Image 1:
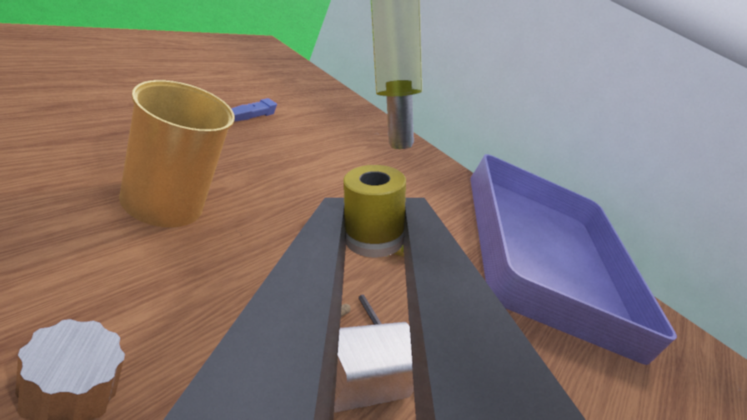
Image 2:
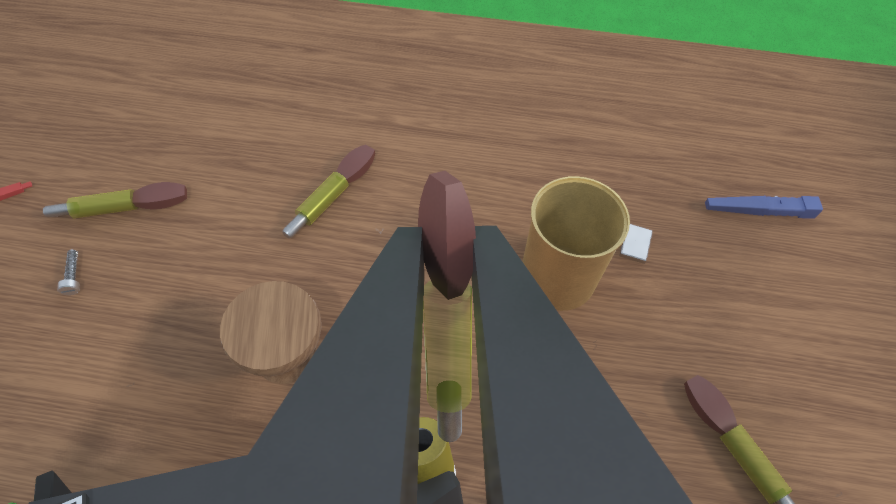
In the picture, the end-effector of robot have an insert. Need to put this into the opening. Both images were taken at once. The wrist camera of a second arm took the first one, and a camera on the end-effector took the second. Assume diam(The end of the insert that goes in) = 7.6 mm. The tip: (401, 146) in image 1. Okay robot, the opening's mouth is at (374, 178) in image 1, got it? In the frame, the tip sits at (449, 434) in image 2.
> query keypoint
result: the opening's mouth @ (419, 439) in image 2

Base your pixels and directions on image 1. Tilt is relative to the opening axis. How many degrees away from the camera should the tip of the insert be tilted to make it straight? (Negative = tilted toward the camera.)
10°
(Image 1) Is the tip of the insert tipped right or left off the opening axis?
Right
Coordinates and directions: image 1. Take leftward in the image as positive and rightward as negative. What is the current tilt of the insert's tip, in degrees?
-4°
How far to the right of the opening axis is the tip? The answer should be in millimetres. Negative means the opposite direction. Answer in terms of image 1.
7.8
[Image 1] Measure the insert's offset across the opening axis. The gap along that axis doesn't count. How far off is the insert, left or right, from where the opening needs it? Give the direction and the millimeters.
7.8 mm right
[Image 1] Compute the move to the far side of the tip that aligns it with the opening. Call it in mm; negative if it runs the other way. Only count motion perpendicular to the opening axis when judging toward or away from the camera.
-8.6
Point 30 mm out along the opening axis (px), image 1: (375, 78)
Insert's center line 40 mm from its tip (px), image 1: (395, 4)
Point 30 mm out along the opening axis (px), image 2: (402, 380)
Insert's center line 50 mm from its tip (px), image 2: (447, 305)
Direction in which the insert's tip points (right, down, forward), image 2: [0.01, 0.86, 0.50]
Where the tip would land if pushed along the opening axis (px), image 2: (452, 446)
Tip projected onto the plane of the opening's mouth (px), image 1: (400, 165)
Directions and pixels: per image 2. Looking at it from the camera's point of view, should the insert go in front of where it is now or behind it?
behind
